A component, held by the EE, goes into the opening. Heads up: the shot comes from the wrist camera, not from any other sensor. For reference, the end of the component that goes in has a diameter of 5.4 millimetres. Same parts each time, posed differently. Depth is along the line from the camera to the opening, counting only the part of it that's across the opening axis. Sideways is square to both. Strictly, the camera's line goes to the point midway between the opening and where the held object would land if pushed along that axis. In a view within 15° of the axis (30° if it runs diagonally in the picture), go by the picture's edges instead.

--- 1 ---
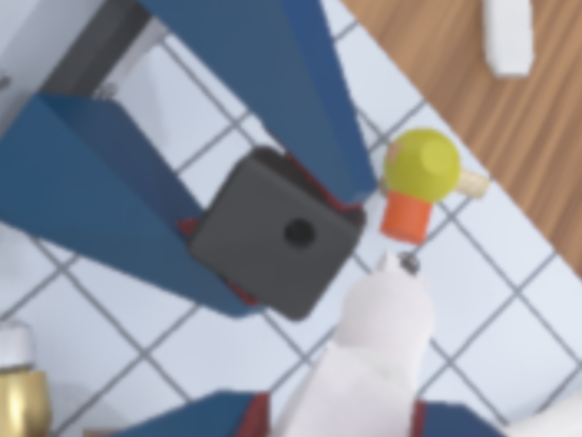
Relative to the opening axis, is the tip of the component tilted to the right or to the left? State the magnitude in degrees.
right, 2°
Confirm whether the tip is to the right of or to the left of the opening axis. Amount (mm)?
right, 20.9 mm
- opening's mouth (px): [299, 234]

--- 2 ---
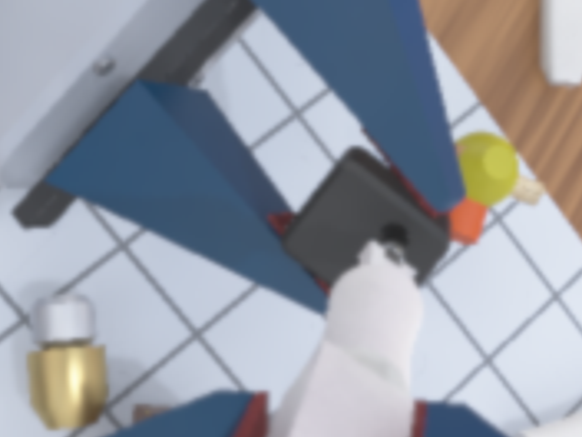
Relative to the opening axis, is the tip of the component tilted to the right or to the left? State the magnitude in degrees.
0°
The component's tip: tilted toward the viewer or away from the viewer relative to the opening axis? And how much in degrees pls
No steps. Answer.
0°
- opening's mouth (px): [393, 237]

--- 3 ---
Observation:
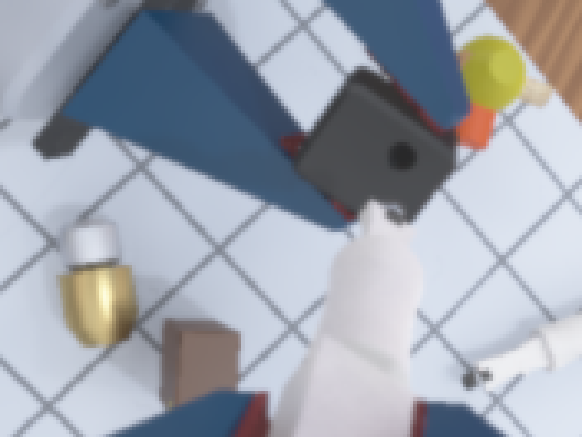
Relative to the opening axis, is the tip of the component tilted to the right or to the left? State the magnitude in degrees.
0°
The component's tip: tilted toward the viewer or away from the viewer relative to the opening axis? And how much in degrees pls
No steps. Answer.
0°
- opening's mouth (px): [401, 156]

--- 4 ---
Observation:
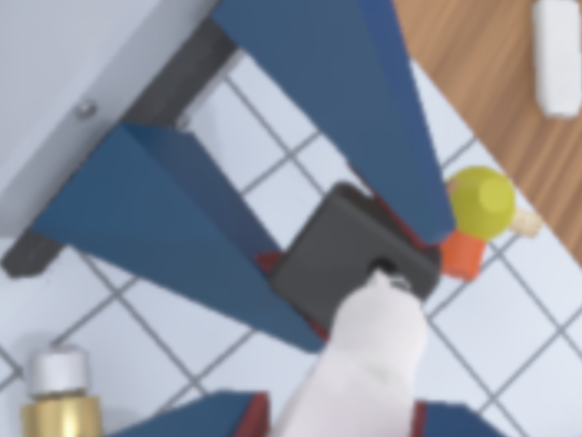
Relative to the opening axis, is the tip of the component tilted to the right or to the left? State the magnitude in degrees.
right, 1°
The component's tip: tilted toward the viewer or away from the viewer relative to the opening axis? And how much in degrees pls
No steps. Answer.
away, 2°
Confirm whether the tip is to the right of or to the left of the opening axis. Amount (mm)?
right, 3.3 mm
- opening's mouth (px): [382, 272]

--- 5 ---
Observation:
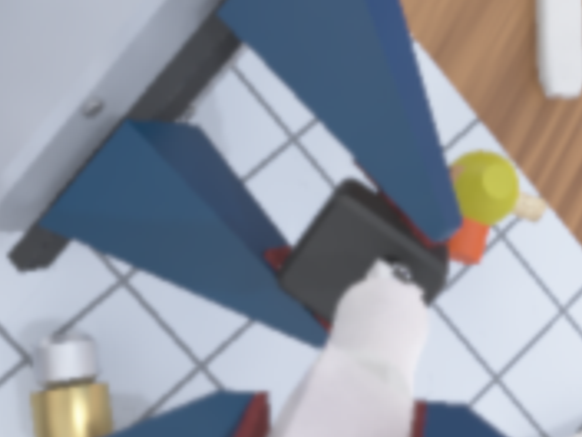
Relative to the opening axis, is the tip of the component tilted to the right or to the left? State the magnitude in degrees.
right, 2°
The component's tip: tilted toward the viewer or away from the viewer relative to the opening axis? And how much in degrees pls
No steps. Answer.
away, 3°
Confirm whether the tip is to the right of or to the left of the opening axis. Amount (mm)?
right, 1.6 mm
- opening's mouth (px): [390, 270]

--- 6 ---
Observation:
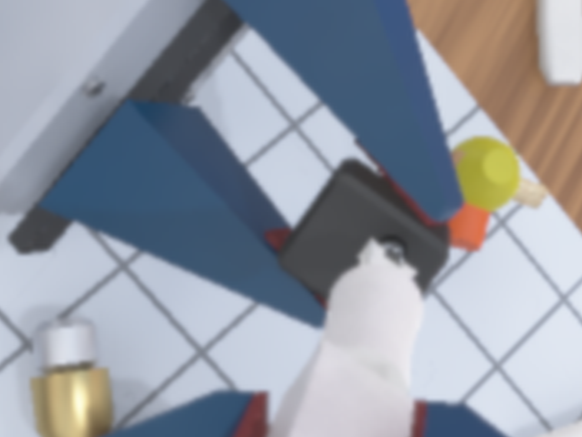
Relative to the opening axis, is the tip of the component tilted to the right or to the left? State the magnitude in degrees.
0°
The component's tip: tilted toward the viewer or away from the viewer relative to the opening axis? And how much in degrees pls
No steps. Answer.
0°
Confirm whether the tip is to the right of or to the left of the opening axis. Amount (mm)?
0.0 mm
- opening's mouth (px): [391, 250]
